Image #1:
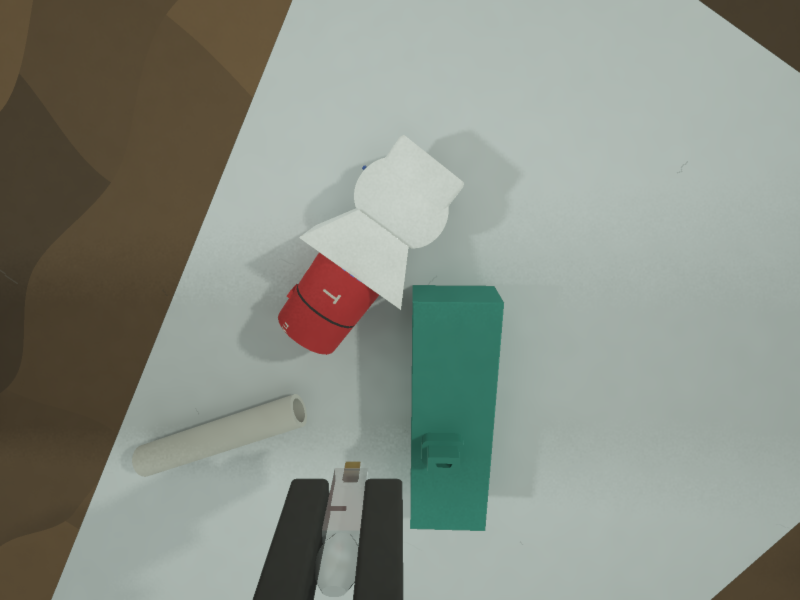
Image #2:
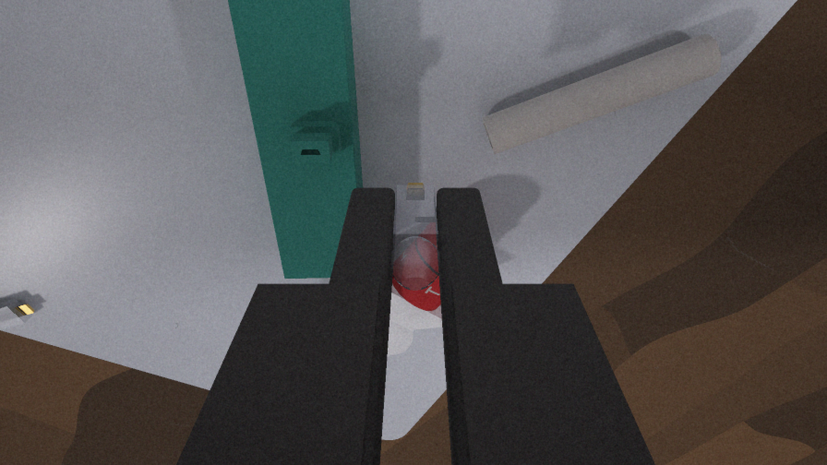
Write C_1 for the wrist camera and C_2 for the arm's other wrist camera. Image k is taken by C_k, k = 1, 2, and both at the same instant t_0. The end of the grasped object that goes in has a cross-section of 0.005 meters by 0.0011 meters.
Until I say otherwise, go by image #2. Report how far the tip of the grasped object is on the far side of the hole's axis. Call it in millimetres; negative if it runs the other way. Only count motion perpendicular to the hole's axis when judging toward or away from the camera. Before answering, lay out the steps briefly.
Image #2: tip at x=415, y=184, hole at x=310, y=152
Image #1: tip at x=353, y=462, hole at x=443, y=465
Let g be the gap along the axis, d the offset away from image #2's camera, and s the offset to the right in image #2
s ≈ 30.5 mm
In image #2 it looks -3.3 mm out along the axis: 0.43 g + 0.87 d - 0.24 s = -3.3
In image #1 it looks -2.6 mm out along the axis: 0.64 g - 0.73 d - 0.23 s = -2.6
Solving: g = 7.8 mm, d = 0.8 mm
Final answer: 0.8
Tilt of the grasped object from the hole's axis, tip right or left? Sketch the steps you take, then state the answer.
Tip at x=415, y=184
30 mm back along its center line: x=415, y=246
If it were straight, that would be at x=420, y=245
The difference has a component of 4.3 px left
At about 4.39 px/mm, that's 4.3 / 4.39 = 1.0 mm
Its rear end leans asin(1.0 / 30) = 2° that way, so its tip points right
Final answer: Right
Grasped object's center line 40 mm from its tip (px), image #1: x=335, y=578
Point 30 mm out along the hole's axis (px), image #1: x=450, y=540
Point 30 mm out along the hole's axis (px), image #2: x=289, y=204
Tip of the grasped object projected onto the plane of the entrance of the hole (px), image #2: x=414, y=171
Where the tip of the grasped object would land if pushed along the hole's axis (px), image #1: x=356, y=447
